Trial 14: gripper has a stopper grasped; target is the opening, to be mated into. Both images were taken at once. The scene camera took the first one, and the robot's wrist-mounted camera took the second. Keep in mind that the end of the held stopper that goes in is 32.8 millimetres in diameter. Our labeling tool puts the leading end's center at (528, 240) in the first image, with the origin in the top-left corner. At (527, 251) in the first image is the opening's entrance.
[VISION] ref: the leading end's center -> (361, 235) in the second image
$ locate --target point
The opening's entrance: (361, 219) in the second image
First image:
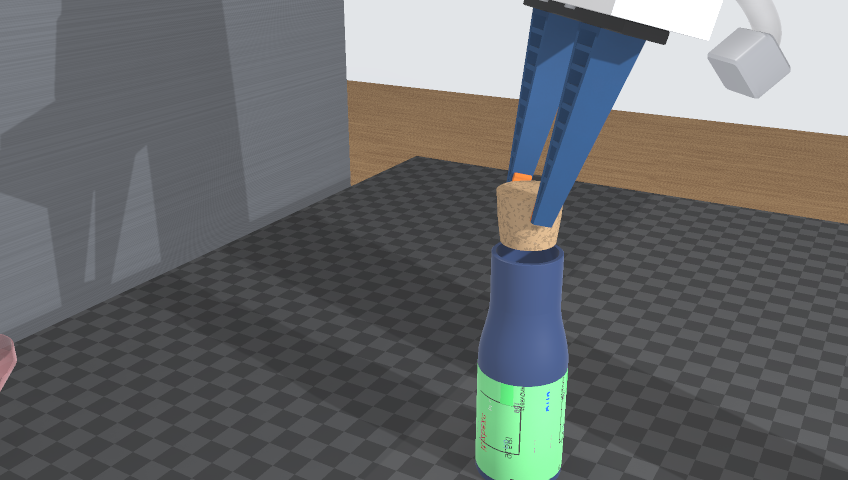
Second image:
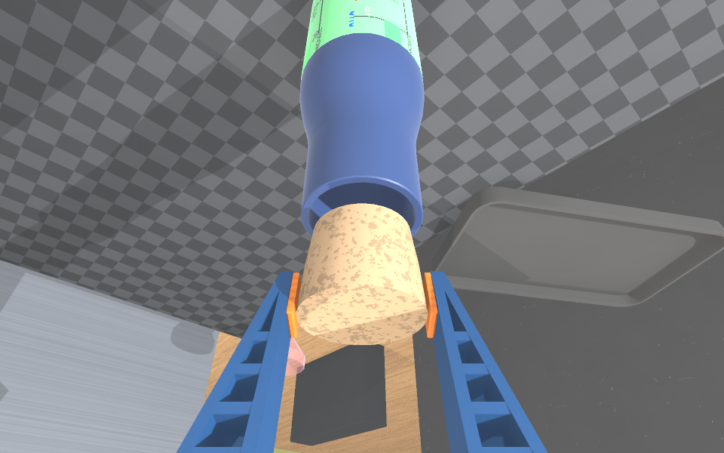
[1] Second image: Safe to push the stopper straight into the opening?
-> Yes. It's lined up and straight, so guide it straight in.
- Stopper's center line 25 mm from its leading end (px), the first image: (530, 195)
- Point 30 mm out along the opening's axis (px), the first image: (530, 197)
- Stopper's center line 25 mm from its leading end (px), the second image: (361, 309)
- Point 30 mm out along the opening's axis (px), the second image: (361, 306)
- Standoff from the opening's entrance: 6 mm
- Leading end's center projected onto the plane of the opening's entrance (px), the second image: (361, 219)
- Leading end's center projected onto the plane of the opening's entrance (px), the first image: (527, 251)
